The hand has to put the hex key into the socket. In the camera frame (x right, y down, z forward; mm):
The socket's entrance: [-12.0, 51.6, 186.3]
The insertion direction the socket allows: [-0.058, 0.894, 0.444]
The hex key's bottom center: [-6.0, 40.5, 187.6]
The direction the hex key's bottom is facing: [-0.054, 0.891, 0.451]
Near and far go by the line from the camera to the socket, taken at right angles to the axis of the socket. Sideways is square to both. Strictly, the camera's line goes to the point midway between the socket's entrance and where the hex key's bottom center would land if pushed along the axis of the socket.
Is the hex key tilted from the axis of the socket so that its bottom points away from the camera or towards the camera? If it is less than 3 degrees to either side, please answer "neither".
neither
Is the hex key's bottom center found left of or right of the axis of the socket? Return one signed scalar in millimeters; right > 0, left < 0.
5.5
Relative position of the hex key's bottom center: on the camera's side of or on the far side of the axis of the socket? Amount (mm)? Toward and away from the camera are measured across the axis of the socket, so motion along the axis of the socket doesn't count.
6.1 mm to the far side
